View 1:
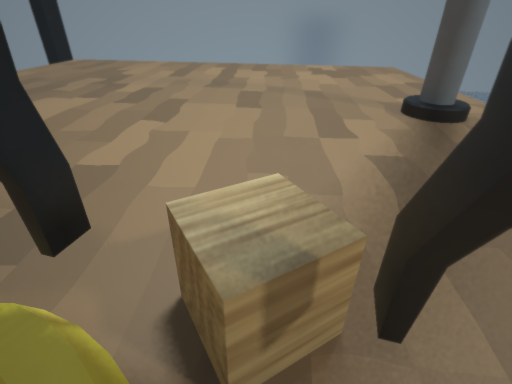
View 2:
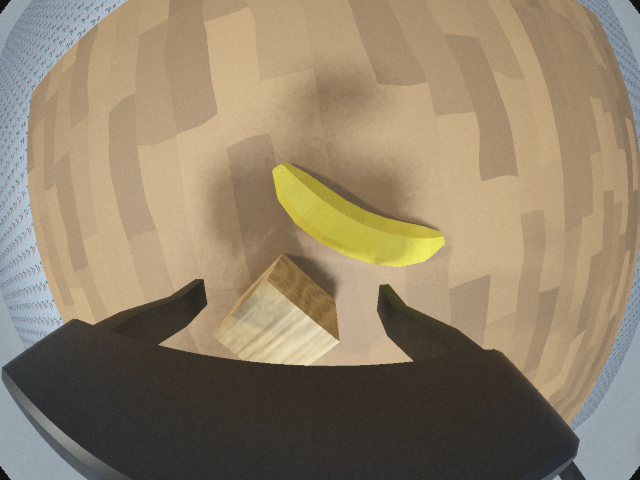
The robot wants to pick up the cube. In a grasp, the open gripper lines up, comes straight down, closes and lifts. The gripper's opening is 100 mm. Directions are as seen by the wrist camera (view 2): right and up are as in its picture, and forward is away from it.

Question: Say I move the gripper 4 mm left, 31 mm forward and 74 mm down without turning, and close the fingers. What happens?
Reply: The fingers miss it, and close on air.

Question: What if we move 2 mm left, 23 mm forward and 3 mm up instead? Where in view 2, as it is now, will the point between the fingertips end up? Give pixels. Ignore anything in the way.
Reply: [288, 284]

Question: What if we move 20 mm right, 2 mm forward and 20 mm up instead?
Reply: [324, 261]

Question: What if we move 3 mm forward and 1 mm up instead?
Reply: [288, 294]

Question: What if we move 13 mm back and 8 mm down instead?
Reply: [284, 318]

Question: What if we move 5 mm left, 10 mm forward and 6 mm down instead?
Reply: [282, 303]

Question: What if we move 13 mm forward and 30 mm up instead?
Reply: [290, 243]
